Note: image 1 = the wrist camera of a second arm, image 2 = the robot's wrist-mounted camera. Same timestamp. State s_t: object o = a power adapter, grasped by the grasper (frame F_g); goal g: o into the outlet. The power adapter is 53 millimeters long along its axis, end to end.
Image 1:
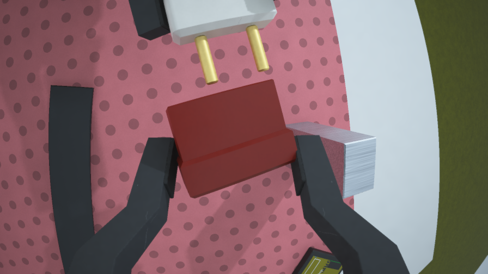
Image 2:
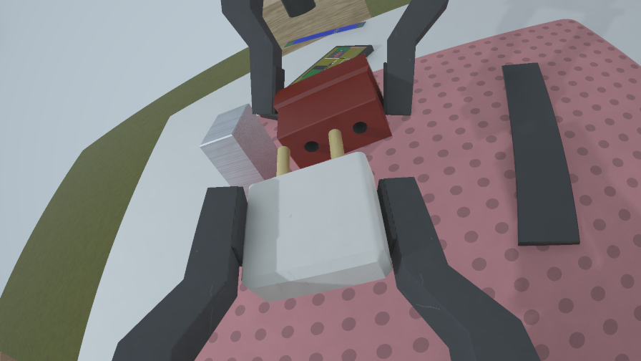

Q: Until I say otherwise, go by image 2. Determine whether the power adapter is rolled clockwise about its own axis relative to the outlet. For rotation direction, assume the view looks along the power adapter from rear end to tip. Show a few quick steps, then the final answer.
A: Across its tip, its midline runs from x=278, y=151 to x=340, y=131
Matched to the outlet, that would run from x=279, y=153 to x=339, y=129
So it's rolled about 5° clockwise
Answer: Yes
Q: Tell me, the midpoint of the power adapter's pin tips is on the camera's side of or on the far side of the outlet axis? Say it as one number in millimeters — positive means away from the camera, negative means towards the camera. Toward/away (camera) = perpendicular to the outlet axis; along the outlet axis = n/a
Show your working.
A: Image 2: tip at x=308, y=141, outlet at x=335, y=137
Image 1: tip at x=238, y=76, outlet at x=216, y=94
Let g be the gap along the axis, d the offset away from image 2's camera, and s the offset to the right in image 2
s ≈ -9.5 mm
In image 2 it looks 0.1 mm out along the axis: 0.65 g + 0.76 d + 0.04 s = 0.1
In image 1 it looks 3.9 mm out along the axis: 1.0 g - 0.05 d - 0.01 s = 3.9
Solving: g = 3.7 mm, d = -2.5 mm
Answer: -2.5
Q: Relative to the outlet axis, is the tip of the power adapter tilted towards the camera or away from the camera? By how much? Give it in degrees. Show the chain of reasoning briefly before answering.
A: If it were straight, the power adapter would be seen about 41° from end-on
It's seen about 41° from end-on
Its rear end leans 41 - 41 = 0°
Answer: 0°
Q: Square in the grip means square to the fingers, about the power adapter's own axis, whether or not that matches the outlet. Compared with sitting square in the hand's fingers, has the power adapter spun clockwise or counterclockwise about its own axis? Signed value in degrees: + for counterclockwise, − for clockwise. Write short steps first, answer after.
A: Across its tip, its midline runs from x=278, y=151 to x=340, y=131
Square in the fingers, that would run from x=275, y=143 to x=342, y=139
So it's rolled about 20° counterclockwise
Answer: 20
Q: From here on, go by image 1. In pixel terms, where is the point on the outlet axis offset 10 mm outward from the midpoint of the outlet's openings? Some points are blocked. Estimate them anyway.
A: x=209, y=68
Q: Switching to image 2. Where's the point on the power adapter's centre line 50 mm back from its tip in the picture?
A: x=316, y=274
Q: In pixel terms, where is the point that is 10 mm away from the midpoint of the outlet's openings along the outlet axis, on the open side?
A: x=338, y=156
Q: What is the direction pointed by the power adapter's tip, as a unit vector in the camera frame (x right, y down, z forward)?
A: [-0.06, -0.74, 0.67]
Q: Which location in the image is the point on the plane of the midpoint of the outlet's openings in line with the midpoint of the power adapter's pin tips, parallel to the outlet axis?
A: x=308, y=134
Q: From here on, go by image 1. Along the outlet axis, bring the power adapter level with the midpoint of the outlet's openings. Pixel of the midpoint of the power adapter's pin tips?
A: x=241, y=87
